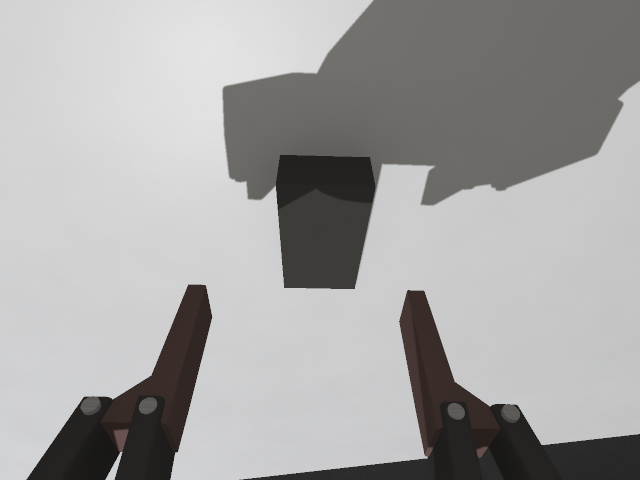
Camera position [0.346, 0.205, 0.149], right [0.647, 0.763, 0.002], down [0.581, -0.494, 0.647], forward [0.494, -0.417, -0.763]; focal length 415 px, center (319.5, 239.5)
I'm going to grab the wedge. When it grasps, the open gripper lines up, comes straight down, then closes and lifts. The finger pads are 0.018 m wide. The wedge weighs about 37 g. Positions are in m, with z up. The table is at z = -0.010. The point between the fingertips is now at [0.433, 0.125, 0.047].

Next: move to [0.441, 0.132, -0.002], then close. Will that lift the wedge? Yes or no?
Yes
